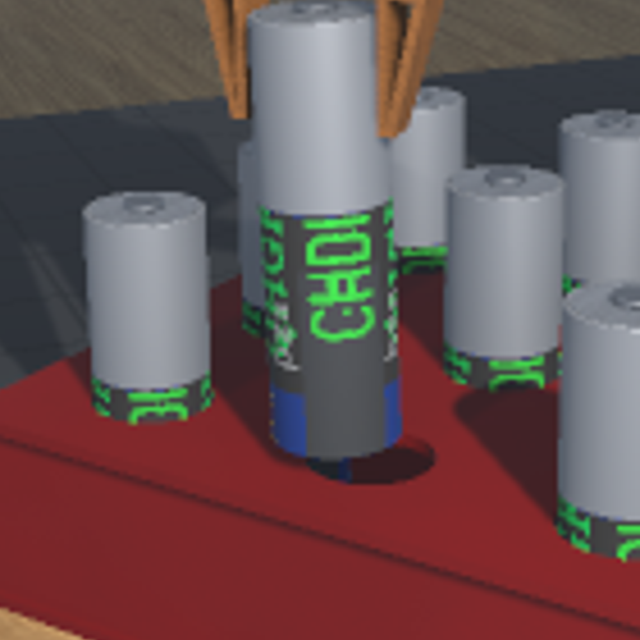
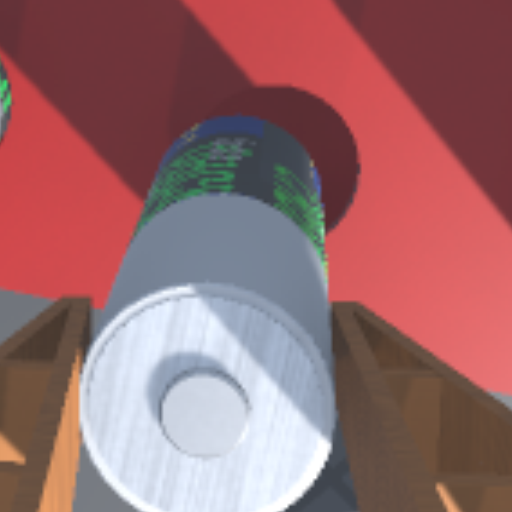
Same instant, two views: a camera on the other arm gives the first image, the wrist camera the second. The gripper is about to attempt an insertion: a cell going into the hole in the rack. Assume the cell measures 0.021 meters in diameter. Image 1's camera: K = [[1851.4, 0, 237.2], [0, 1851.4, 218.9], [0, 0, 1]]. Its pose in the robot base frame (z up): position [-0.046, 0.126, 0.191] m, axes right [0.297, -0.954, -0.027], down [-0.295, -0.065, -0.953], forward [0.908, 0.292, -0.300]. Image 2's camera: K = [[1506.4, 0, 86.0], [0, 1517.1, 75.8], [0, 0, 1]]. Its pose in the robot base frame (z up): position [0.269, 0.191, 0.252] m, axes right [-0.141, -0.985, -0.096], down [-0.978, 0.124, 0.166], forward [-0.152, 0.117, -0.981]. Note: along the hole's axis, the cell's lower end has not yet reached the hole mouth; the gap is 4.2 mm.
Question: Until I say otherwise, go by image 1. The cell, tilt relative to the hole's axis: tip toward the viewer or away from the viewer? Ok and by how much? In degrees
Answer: toward, 1°

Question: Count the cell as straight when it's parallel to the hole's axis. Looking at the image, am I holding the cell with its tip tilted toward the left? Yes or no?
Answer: No

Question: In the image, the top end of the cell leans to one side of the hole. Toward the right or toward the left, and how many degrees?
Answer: Toward the left, 2°

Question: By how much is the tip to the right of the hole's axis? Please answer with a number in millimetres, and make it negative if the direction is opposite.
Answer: -5.3

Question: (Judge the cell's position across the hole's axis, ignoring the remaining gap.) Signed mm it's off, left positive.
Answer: 5.3 mm

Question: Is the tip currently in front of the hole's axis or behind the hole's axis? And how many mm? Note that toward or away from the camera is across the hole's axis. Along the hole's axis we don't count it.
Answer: in front, 0.7 mm

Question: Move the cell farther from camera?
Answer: Yes
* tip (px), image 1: [337, 434]
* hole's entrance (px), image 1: [369, 456]
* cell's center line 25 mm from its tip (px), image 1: [330, 289]
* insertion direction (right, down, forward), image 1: [0.03, 0.95, 0.30]
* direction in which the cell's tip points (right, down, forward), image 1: [0.06, 0.96, 0.28]
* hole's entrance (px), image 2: [273, 169]
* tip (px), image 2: [236, 196]
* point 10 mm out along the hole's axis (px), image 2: [275, 187]
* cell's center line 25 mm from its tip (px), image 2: [228, 252]
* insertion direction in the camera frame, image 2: [0.10, -0.17, 0.98]
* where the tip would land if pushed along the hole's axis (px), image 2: [236, 188]
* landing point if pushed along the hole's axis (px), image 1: [337, 458]
